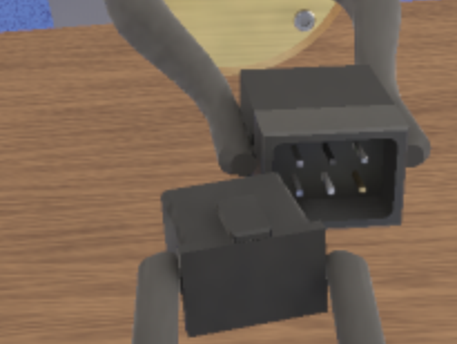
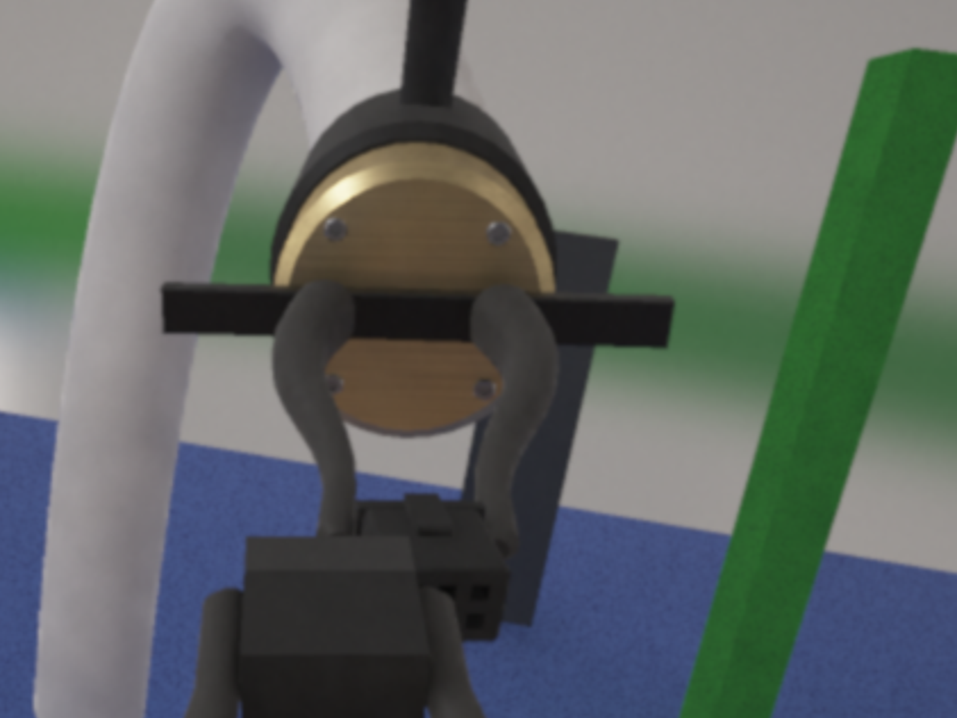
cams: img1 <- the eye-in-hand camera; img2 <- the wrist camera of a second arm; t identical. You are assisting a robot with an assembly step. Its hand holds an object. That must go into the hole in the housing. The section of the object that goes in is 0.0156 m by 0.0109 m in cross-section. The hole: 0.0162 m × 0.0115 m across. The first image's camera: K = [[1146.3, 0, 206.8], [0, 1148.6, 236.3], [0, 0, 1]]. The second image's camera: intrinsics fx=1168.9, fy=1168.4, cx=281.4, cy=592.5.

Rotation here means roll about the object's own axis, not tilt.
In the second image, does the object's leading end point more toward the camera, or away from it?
Toward
